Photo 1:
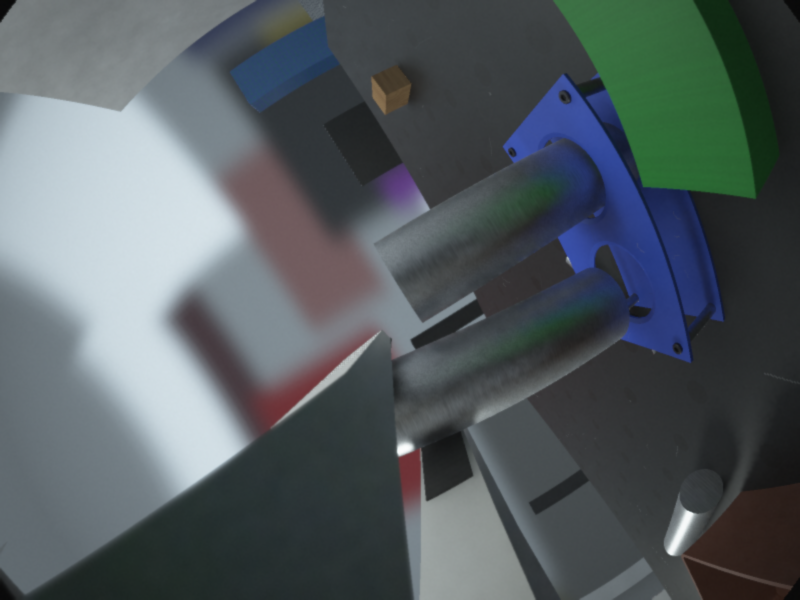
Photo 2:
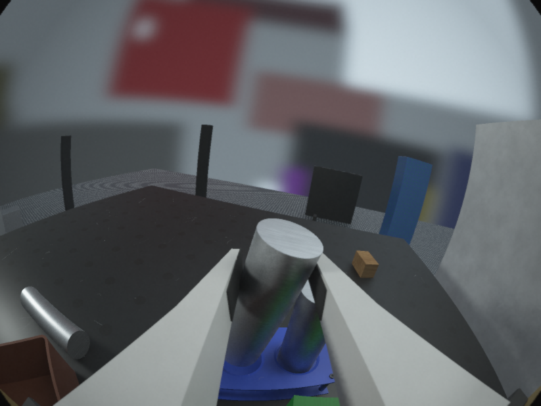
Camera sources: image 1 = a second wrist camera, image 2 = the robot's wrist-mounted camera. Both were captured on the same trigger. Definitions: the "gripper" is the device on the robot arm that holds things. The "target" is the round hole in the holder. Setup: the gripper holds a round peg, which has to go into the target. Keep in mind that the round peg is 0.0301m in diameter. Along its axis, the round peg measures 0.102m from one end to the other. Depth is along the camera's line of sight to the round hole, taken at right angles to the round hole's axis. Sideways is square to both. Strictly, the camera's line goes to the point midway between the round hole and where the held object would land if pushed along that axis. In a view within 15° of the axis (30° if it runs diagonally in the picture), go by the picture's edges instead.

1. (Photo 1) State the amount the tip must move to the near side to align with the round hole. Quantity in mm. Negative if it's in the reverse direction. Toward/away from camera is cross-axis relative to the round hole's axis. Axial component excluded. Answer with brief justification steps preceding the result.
Photo 1: tip at [601, 304], round hole at [620, 283]
Photo 2: tip at [239, 348], round hole at [240, 356]
Let g be the gap along the axis, d the offset away from photo 1's camera, and s the offset downward in photo 1
s ≈ 1.6 mm
In photo 1 it looks 11.0 mm out along the axis: 0.83 g + 0.55 d = 11.0
In photo 2 it looks -1.2 mm across the axis (right is positive): -0.52 d - 0.86 s = -1.2
Solving: g = 13.5 mm, d = -0.3 mm
So: -0.3
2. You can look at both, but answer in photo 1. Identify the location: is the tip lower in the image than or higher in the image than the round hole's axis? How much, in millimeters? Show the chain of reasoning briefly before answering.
Tip at [601, 304], round hole at [620, 283]
Gap along the axis ≈ 13.5 mm
Pushed straight in, it lands at [623, 286]
Its miss has a component of 3.9 px toward the bottom of the picture
Scale that way ≈ 2.47 px/mm
Offset = 3.9 / 2.47 = 1.6 mm
So: 1.6 mm lower
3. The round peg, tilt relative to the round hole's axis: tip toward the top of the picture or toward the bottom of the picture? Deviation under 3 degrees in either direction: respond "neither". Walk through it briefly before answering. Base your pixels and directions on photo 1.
Tip at [601, 304]
50 mm back along its center line: [492, 364]
If it were straight, that would be at [496, 379]
The difference has a component of 14.5 px toward the top of the picture
At about 2.89 px/mm, that's 14.5 / 2.89 = 5.0 mm
Its tail end leans asin(5.0 / 50) = 6° that way, so its tip points toward the bottom of the picture
So: down
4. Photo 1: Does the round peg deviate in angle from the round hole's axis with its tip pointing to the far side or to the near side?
far side
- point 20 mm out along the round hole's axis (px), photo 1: [587, 310]
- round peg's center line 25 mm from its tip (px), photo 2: [247, 332]
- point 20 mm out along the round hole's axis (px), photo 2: [241, 343]
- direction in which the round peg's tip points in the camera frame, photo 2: [-0.31, 0.89, 0.33]
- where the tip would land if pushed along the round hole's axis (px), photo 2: [238, 357]
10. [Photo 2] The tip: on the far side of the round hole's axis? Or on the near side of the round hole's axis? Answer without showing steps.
near side
